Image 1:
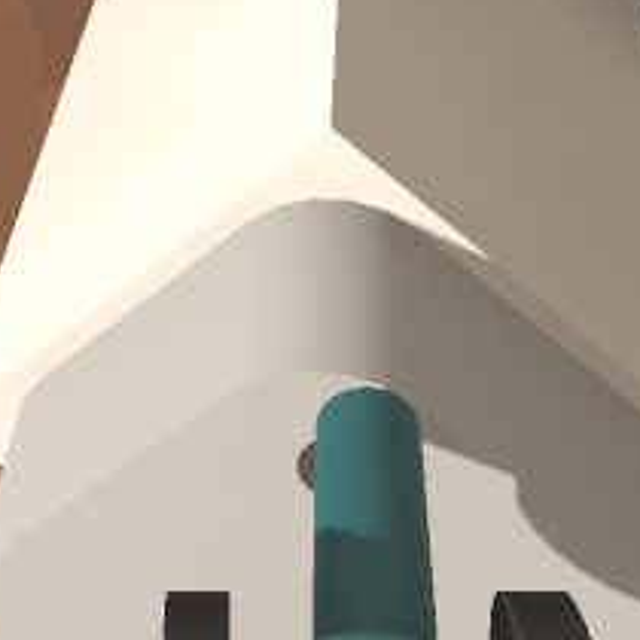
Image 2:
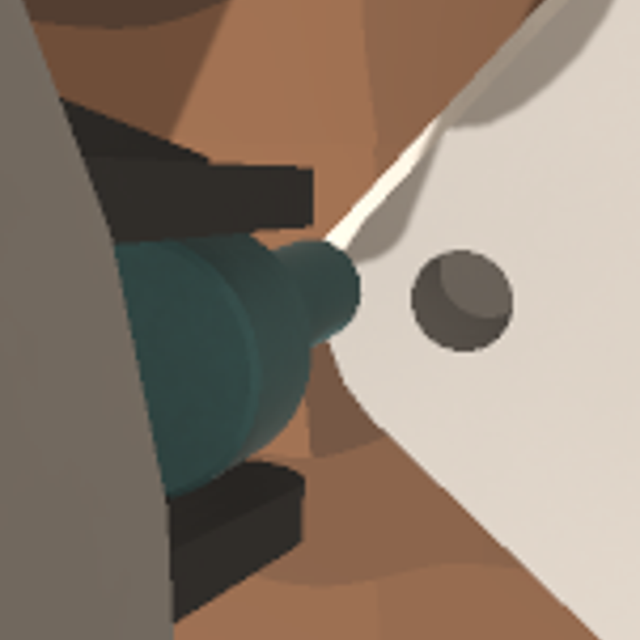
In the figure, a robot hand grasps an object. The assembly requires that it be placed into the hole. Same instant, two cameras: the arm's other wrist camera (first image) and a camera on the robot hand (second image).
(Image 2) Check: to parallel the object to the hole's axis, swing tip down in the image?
No
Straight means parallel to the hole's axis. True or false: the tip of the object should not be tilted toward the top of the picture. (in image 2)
False
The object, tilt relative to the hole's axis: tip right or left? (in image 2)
Right
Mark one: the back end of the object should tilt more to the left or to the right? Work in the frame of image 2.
right
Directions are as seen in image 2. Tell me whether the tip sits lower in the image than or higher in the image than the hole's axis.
Higher
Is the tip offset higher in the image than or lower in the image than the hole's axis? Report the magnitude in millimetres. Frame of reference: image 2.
Higher, 1 mm
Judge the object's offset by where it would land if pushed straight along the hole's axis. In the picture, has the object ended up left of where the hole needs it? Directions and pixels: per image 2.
Yes
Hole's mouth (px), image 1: (346, 470)
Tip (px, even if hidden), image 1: (367, 421)
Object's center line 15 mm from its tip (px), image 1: (373, 599)
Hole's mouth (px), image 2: (462, 301)
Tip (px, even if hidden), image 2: (316, 287)
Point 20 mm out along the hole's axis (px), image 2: (417, 355)
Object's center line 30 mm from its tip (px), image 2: (157, 356)
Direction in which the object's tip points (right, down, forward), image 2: [0.35, -0.09, 0.93]
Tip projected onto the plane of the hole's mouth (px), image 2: (328, 278)
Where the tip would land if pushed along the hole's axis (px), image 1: (368, 377)
